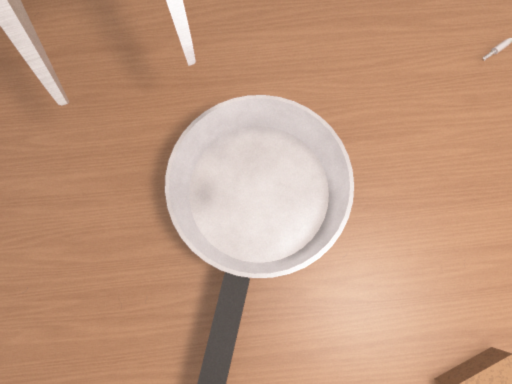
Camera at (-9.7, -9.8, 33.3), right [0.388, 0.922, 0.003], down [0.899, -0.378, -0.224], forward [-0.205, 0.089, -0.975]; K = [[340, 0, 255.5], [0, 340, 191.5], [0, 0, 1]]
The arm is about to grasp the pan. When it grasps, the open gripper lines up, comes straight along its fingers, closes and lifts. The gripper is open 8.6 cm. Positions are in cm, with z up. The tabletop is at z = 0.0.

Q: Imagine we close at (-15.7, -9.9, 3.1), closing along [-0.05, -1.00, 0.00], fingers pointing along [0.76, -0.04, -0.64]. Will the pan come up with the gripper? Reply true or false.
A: false

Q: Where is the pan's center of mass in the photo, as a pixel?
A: (257, 195)
